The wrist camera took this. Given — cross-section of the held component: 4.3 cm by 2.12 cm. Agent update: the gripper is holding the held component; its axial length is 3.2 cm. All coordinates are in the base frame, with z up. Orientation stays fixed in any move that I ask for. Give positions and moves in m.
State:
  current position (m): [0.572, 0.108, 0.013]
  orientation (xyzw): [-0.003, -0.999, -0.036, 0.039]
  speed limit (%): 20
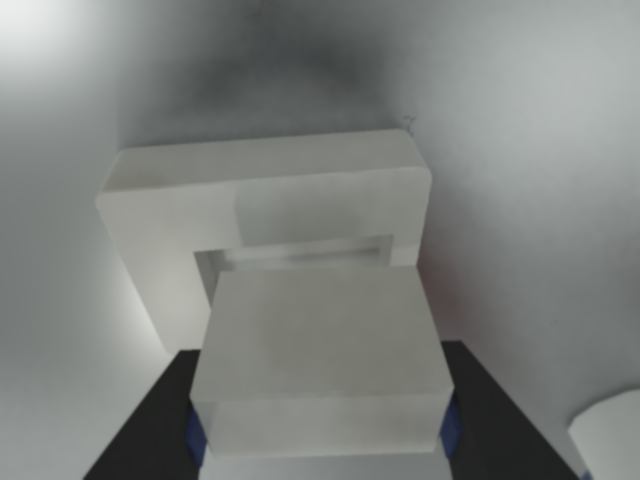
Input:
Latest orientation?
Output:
[-0.003, -0.999, -0.036, 0.039]

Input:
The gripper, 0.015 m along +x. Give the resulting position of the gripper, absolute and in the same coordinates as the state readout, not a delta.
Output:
[0.587, 0.108, 0.013]
